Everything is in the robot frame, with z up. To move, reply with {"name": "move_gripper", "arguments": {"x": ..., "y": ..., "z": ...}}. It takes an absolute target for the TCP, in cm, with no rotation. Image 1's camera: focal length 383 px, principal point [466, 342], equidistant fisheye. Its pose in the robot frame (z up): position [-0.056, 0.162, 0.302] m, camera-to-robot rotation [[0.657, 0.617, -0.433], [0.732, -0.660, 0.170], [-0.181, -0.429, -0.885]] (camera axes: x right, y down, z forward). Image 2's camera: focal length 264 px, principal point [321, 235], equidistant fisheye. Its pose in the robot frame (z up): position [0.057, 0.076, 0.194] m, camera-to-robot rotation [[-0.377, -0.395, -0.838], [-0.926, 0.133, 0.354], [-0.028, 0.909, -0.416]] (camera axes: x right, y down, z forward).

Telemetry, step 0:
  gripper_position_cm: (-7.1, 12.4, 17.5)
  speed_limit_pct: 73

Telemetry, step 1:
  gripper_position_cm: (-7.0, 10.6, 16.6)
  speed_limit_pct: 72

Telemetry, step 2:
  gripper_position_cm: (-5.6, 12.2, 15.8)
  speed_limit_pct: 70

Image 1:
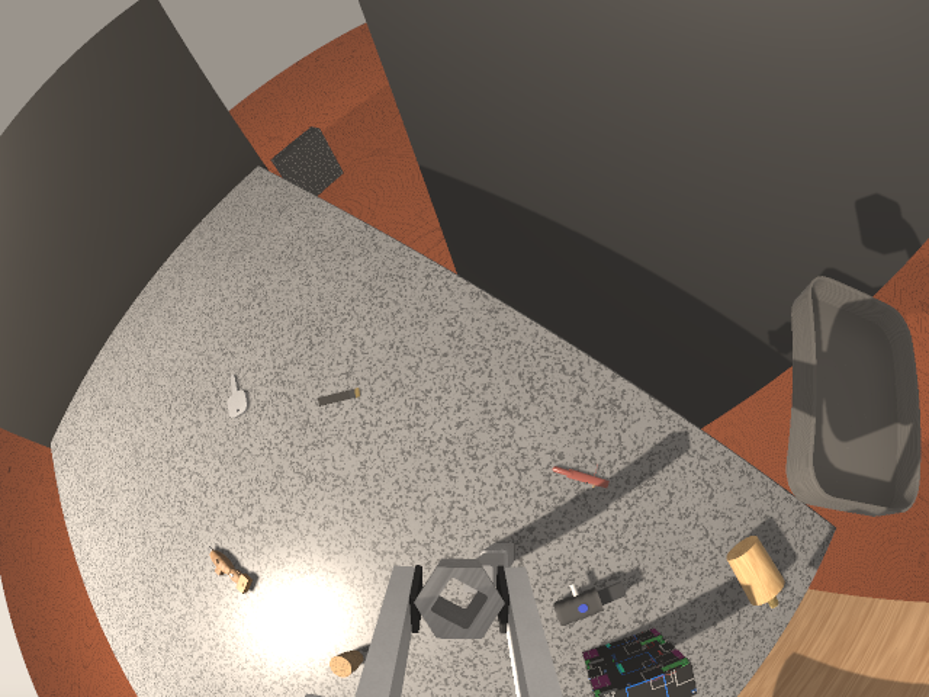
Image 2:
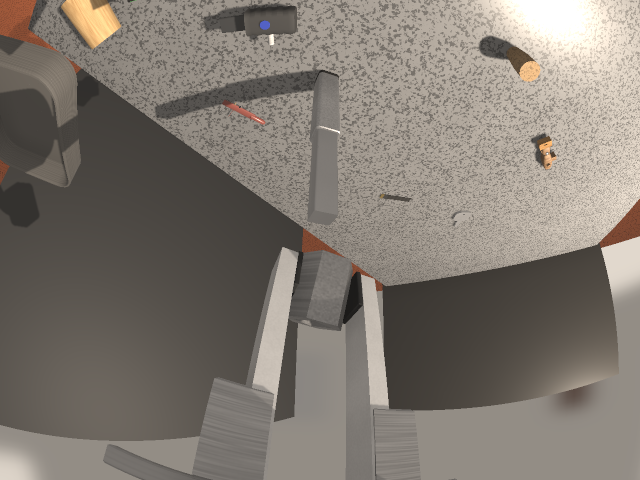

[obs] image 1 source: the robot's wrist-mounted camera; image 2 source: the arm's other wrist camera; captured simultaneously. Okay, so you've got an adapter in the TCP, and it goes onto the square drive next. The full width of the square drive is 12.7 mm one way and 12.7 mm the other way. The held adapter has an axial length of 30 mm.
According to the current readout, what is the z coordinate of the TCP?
15.8

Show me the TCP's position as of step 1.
(-7.0, 10.6, 16.6)

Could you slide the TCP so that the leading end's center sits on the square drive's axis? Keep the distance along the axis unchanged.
{"name": "move_gripper", "arguments": {"x": -5.3, "y": 12.4, "z": 15.8}}
